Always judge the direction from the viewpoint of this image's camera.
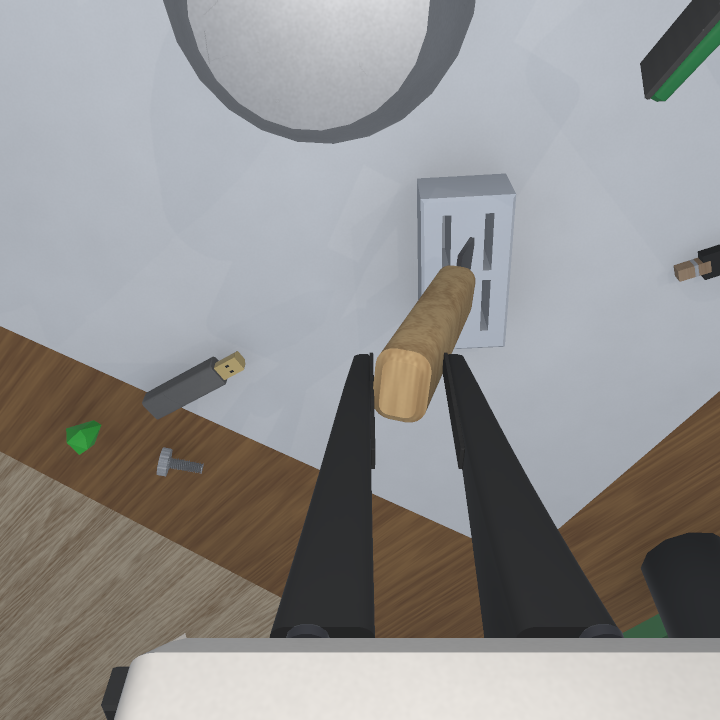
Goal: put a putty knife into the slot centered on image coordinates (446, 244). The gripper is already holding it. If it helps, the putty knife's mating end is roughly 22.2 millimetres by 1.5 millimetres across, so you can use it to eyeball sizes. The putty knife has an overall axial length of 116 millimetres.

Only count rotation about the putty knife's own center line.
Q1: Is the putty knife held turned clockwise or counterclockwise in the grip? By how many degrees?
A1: clockwise, 5°

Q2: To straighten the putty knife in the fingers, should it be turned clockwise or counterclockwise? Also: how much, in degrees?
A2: counterclockwise, 5°
